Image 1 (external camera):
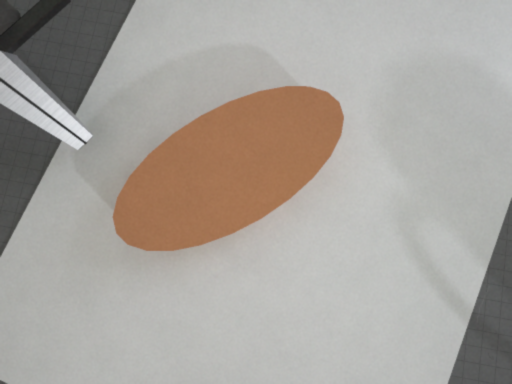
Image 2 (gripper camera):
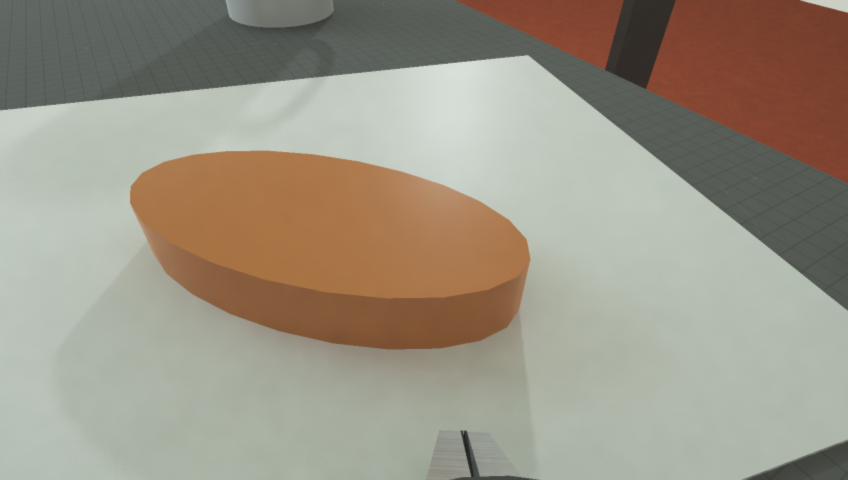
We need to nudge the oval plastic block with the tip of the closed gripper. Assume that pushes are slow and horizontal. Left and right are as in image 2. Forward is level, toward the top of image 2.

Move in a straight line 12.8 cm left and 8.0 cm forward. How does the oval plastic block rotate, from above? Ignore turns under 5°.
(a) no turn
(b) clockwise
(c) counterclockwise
a

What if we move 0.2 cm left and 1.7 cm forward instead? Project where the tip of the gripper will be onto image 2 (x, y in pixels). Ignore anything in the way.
[451, 388]

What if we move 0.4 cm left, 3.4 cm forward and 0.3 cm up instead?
[445, 331]
